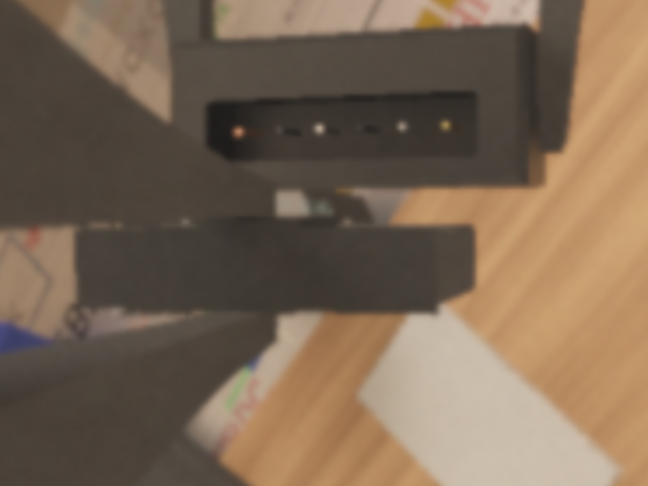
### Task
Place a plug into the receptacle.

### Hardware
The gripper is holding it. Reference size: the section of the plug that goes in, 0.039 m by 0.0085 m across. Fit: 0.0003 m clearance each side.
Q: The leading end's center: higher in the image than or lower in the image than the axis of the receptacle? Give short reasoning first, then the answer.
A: Leading end at (321, 257), receptacle at (336, 127)
Gap along the axis ≈ 18.6 mm
Pushed straight in, it lands at (357, 251)
Its miss has a component of 124.1 px toward the bottom of the picture
Scale that way ≈ 7.1 px/mm
Offset = 124.1 / 7.1 = 17.5 mm
Final answer: Lower
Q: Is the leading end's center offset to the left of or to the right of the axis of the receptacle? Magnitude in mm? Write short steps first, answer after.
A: Leading end at (321, 257), receptacle at (336, 127)
Gap along the axis ≈ 18.6 mm
Pushed straight in, it lands at (357, 251)
Its miss has a component of 21.2 px to the right
Scale that way ≈ 6.92 px/mm
Offset = 21.2 / 6.92 = 3.1 mm
Final answer: Right, 3.1 mm
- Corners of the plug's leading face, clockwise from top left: (179, 225), (475, 223), (476, 292), (179, 289)
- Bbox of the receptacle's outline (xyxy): [204, 89, 478, 162]
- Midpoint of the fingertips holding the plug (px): (258, 261)
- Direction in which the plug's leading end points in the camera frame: [0.35, -0.03, 0.94]
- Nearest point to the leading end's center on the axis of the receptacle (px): (298, 120)
